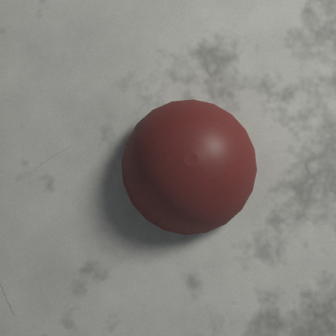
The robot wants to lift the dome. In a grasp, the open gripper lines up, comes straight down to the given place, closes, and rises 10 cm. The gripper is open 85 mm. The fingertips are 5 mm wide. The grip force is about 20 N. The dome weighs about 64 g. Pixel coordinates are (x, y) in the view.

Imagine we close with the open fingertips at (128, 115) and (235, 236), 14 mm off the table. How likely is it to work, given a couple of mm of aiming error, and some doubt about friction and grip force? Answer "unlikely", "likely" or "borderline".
borderline
